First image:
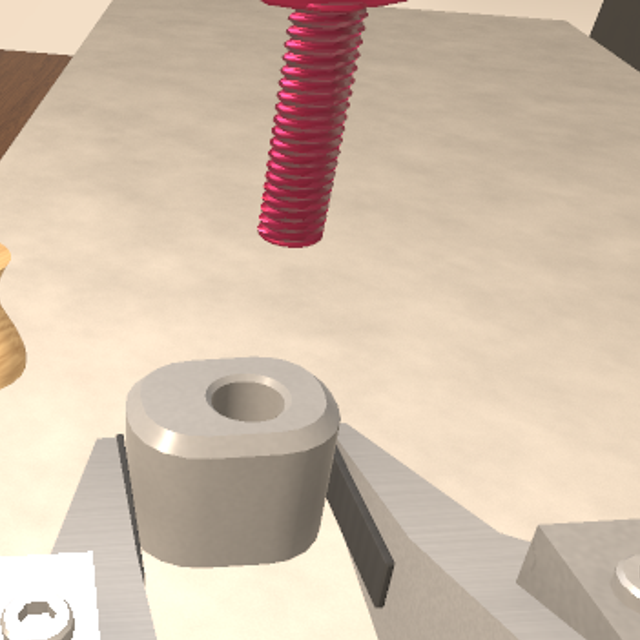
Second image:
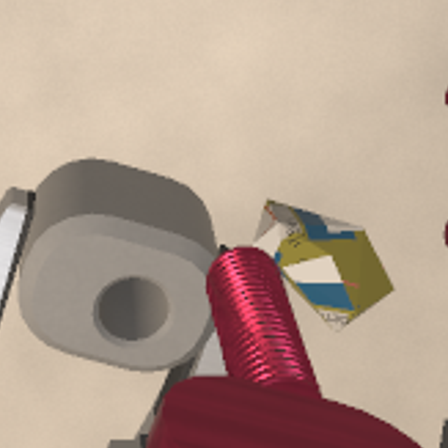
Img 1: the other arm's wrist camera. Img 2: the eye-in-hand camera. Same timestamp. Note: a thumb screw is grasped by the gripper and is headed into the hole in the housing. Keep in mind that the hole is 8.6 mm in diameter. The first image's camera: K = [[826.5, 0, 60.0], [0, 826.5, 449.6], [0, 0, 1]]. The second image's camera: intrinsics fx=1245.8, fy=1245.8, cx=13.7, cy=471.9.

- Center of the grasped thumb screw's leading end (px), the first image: (289, 234)
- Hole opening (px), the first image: (248, 396)
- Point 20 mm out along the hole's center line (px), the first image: (264, 237)
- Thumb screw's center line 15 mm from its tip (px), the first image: (311, 105)
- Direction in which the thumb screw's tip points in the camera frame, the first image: [0.01, 0.77, 0.64]
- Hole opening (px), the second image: (133, 312)
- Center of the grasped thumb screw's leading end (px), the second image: (241, 277)
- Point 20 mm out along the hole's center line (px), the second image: (141, 399)
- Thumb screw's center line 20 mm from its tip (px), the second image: (271, 380)
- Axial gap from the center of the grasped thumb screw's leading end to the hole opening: 13.7 mm
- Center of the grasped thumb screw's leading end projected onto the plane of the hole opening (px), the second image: (228, 224)
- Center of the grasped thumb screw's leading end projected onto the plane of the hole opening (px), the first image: (277, 332)
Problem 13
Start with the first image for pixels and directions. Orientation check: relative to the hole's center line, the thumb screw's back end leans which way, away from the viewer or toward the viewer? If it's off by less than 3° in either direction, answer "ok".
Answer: ok
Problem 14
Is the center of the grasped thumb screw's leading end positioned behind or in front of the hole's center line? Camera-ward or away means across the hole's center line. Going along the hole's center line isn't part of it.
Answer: Behind
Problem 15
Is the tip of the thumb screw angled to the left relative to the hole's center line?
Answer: Yes
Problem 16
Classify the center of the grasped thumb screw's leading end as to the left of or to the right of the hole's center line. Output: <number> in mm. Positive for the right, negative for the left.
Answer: 2.6
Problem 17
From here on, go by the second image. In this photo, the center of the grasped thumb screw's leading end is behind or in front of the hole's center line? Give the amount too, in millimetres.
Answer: 9.1 mm in front
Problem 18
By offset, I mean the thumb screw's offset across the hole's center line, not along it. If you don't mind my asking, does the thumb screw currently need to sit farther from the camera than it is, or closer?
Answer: farther
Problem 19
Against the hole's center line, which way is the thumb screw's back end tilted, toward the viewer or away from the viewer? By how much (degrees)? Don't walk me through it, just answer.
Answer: 2° away
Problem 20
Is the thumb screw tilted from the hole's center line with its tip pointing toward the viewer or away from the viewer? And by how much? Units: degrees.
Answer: 2° toward
